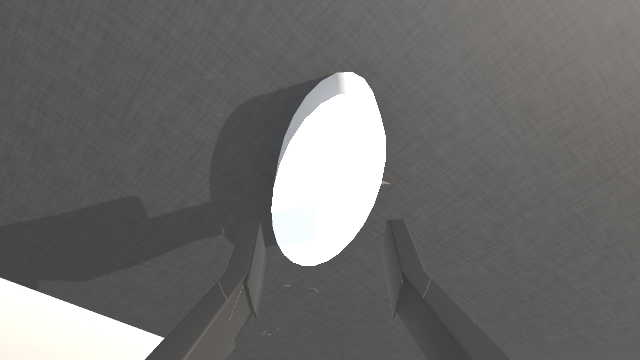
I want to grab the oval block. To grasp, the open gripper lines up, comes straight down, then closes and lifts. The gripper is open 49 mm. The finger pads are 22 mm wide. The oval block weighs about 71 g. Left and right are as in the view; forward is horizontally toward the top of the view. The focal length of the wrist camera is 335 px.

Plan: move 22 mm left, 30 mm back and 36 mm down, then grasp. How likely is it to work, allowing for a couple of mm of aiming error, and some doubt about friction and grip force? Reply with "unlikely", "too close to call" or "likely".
unlikely

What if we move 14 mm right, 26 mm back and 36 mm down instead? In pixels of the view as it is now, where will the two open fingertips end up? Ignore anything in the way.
[302, 223] and [393, 222]

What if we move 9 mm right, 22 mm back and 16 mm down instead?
[291, 247] and [392, 246]

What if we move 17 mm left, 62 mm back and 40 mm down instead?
[255, 261] and [335, 260]

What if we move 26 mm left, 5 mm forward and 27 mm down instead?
[213, 190] and [319, 188]
